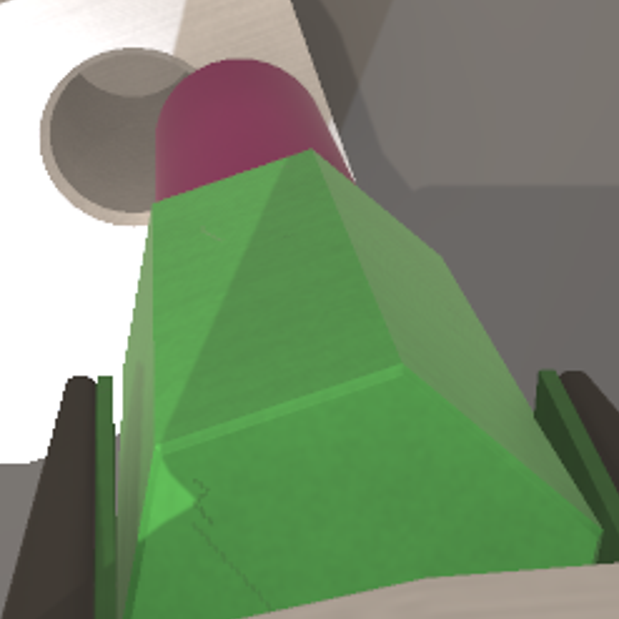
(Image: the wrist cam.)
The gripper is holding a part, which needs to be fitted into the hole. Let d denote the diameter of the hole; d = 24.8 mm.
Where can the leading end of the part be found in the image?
(240,142)

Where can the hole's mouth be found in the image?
(134,138)

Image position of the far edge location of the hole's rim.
(144,217)

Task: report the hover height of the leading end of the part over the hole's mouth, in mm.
3 mm

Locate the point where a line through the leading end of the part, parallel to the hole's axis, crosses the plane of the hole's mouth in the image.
(238,134)

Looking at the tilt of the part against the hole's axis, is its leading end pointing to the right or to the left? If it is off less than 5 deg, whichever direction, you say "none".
none

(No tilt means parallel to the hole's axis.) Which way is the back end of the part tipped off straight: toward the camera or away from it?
The back end is tipped toward the camera.
